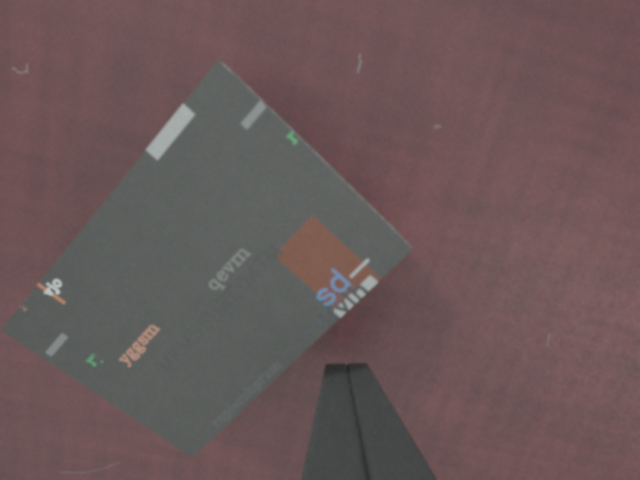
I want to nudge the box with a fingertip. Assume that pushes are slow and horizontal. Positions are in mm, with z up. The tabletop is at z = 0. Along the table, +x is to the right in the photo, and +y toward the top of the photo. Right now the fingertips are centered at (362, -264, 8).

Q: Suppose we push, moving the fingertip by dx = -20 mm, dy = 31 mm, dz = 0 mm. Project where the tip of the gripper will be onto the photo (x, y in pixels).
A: (272, 274)

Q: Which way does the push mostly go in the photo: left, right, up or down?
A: up

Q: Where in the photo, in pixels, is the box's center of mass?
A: (214, 273)

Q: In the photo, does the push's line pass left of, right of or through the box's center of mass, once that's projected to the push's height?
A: Right of it

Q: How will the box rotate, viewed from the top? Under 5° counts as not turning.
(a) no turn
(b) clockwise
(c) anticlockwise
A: c

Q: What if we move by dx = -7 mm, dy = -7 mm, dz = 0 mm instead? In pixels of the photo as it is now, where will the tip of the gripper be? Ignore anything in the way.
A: (321, 394)
